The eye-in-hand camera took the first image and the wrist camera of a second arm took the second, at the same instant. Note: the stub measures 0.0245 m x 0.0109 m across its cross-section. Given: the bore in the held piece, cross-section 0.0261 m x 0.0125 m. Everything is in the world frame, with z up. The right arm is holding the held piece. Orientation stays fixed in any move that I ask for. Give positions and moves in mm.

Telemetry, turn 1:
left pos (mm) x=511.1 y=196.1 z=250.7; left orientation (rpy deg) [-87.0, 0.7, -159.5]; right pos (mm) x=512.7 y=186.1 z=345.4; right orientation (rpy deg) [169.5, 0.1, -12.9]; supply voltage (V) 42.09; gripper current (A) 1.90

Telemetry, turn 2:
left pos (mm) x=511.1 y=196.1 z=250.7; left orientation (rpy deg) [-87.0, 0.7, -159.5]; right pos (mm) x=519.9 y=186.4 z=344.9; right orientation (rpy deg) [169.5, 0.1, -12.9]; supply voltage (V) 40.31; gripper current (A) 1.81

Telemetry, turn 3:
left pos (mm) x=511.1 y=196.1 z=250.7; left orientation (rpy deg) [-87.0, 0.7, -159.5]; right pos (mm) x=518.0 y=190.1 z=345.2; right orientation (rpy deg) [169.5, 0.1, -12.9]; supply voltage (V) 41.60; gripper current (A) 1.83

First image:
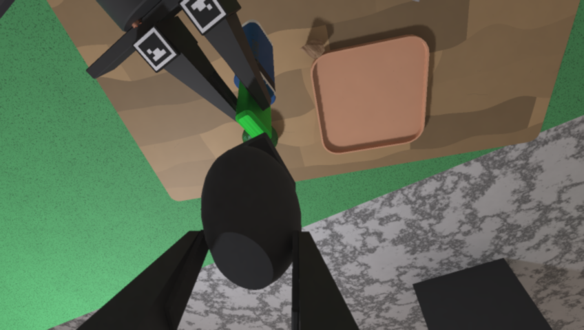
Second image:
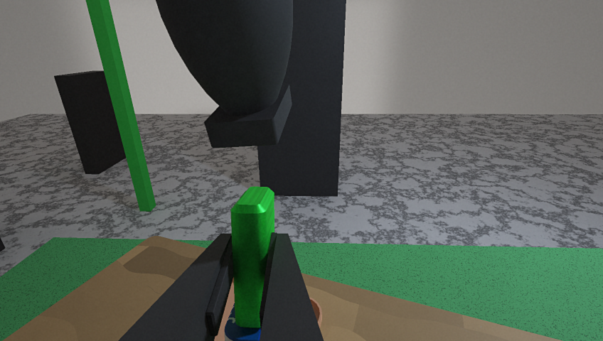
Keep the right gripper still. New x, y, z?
x=518.0 y=190.1 z=345.2
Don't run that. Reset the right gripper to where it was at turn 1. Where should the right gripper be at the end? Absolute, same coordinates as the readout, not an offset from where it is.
x=512.7 y=186.1 z=345.4
